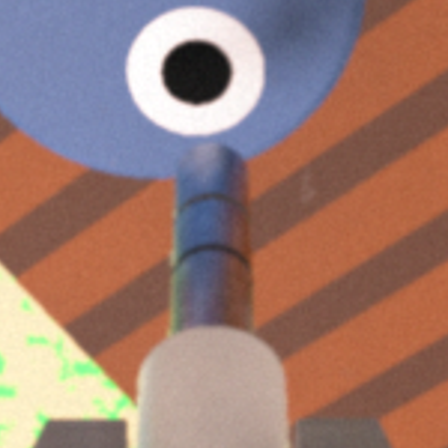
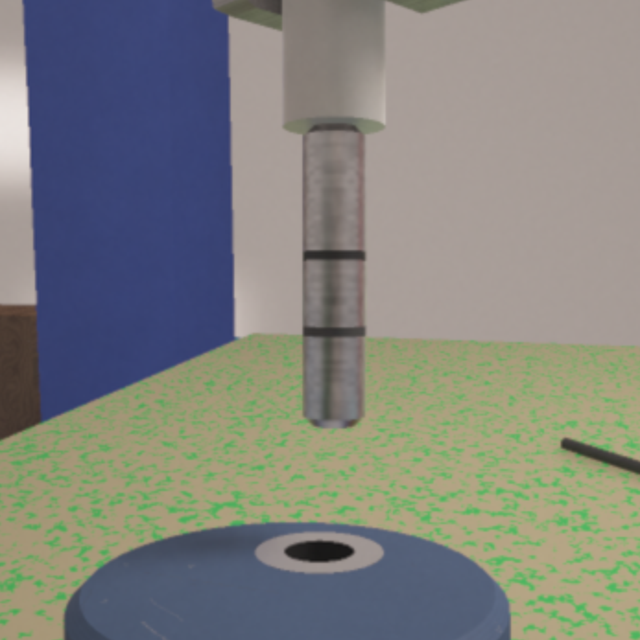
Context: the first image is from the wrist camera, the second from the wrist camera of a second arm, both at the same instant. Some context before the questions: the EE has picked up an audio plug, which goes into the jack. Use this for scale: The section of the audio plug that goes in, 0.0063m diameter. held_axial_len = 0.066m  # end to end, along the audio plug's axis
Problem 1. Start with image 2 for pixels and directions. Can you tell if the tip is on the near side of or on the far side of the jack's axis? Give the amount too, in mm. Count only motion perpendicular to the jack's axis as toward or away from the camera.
far side, 3.4 mm

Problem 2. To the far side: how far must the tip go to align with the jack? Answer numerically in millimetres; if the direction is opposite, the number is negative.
-3.4

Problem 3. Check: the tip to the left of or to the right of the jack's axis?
right

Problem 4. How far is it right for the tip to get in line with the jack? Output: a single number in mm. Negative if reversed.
-1.4
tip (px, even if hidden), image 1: (212, 170)
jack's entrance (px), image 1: (196, 72)
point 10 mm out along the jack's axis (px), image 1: (195, 125)
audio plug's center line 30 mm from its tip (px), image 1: (212, 385)
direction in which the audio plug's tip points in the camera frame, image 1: [0.00, -0.65, 0.76]
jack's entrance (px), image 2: (319, 551)
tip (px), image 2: (334, 424)
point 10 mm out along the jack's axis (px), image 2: (319, 448)
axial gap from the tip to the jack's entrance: 11.7 mm
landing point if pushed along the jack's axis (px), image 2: (334, 540)
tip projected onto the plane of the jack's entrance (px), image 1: (212, 106)
